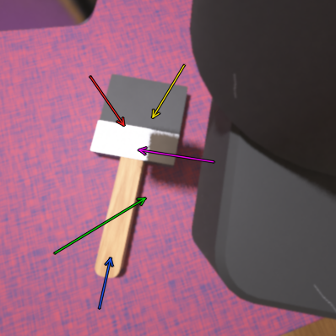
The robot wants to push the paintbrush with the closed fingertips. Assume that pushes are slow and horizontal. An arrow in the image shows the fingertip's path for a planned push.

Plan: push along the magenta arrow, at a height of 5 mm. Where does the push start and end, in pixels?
From (213, 161) to (139, 149)

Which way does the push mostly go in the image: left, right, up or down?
left

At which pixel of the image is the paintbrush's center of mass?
(136, 147)

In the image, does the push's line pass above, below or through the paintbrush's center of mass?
Through it

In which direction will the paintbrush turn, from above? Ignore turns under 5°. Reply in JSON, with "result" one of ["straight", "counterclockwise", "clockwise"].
{"result": "straight"}
